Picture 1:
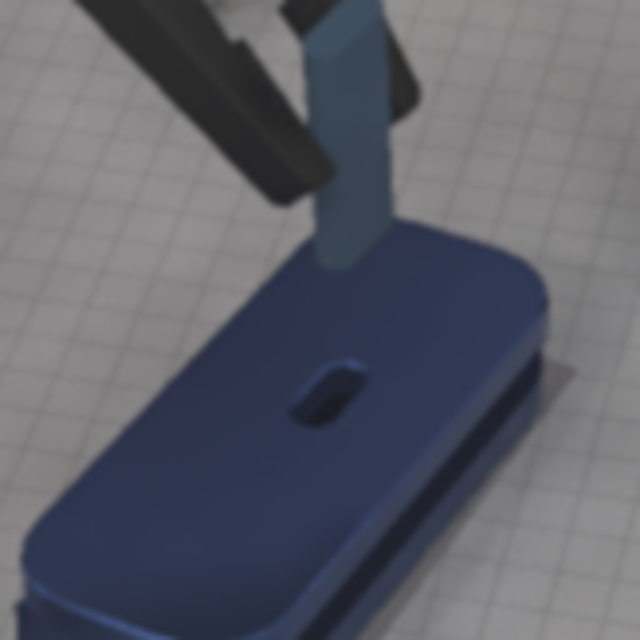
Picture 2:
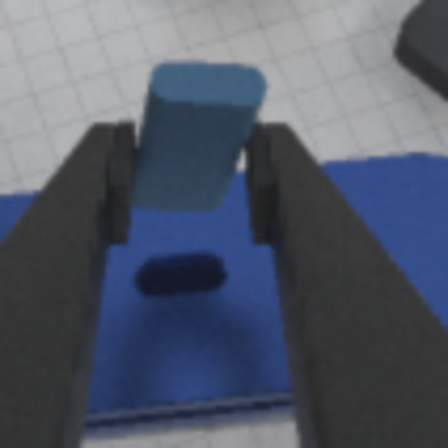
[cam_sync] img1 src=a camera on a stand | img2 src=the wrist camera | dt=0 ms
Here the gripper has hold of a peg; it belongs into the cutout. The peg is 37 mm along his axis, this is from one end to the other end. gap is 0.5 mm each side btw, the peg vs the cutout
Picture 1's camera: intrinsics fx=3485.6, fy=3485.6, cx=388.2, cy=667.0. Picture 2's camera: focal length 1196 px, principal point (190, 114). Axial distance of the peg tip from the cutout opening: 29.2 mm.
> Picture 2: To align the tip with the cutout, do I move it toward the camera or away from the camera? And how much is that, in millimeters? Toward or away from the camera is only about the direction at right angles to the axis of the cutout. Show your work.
Picture 2: tip at (175, 193), cutout at (180, 274)
Picture 1: tip at (355, 237), cutout at (329, 394)
Let g be the gap along the axis, d the offset away from picture 2's camera, and s the offset to the right in picture 2
s ≈ -0.1 mm
In picture 2 it looks 12.4 mm out along the axis: 0.3 g + 0.95 d = 12.4
In picture 1 it looks 21.9 mm out along the axis: 0.79 g - 0.32 d - 0.52 s = 21.9
Solving: g = 29.2 mm, d = 3.8 mm
=> toward, 3.8 mm

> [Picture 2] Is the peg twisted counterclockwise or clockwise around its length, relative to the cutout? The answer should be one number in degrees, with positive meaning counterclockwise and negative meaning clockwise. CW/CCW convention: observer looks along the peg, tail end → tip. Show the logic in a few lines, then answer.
Across its tip, its midline runs from (127, 191) to (223, 195)
Matched to the cutout, that would run from (127, 196) to (223, 190)
So it's rolled about 6° clockwise
=> -6

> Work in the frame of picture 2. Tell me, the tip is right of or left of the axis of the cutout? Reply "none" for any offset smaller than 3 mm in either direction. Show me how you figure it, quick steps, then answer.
Tip at (175, 193), cutout at (180, 274)
Gap along the axis ≈ 29.2 mm
Pushed straight in, it lands at (178, 253)
Its miss has a component of 0.7 px left
Scale that way ≈ 5.72 px/mm
Offset = 0.7 / 5.72 = 0.1 mm
=> none

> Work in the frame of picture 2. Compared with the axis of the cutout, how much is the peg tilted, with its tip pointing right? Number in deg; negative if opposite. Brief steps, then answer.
Tip at (175, 193)
30 mm back along its center line: (201, 107)
If it were straight, that would be at (171, 110)
The difference has a component of 29.7 px right
At about 7.64 px/mm, that's 29.7 / 7.64 = 3.9 mm
Its tail end leans asin(3.9 / 30) = 7° that way, so its tip points left
=> -7

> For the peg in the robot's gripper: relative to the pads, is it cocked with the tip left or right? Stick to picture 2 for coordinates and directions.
left
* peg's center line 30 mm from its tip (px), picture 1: (345, 67)
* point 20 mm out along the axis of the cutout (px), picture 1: (331, 282)
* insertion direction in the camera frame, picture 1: [-0.02, 0.74, 0.67]
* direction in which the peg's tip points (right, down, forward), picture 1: [0.04, 0.66, 0.75]
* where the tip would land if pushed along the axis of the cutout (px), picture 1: (352, 402)
